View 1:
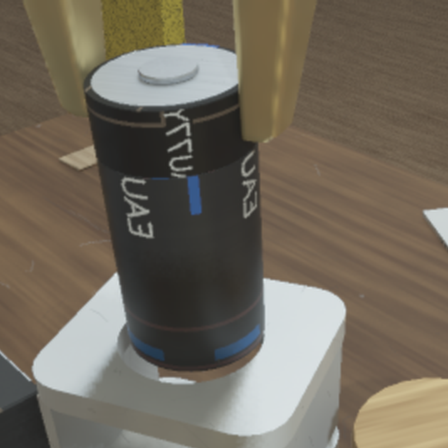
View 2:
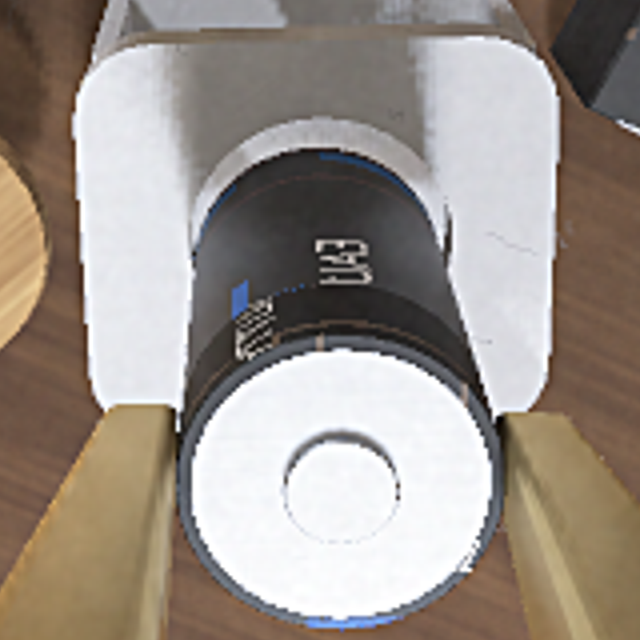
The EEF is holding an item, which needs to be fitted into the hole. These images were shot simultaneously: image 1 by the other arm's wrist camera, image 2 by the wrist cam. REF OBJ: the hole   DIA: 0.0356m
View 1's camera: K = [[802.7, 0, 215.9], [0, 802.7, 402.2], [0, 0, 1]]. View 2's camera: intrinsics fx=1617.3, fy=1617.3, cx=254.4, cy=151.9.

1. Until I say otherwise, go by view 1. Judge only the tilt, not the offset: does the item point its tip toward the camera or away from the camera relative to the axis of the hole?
away
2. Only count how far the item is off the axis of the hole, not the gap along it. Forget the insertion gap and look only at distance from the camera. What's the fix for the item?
Move it toward the camera.
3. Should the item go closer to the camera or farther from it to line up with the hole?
Closer
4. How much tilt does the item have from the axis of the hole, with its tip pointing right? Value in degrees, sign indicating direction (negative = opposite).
1
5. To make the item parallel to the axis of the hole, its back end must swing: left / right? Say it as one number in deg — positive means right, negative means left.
1
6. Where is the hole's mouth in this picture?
[190, 336]
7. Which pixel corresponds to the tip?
[197, 328]
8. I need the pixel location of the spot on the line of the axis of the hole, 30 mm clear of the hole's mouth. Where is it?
[179, 223]
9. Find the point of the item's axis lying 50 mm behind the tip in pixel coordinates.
[175, 129]
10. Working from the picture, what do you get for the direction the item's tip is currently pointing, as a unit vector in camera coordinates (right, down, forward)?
[0.07, 0.73, 0.68]
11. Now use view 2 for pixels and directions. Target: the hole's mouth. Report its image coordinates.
[320, 243]
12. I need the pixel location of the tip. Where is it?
[316, 262]
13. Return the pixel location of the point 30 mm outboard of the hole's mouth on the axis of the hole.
[331, 342]
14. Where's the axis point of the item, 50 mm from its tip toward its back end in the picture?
[335, 435]
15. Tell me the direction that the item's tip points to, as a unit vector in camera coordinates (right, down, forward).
[0.00, -0.30, 0.95]
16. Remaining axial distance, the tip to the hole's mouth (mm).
1 mm
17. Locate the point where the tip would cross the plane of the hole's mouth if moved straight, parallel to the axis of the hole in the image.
[316, 260]
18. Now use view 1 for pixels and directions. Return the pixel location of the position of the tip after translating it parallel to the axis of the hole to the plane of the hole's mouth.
[197, 330]
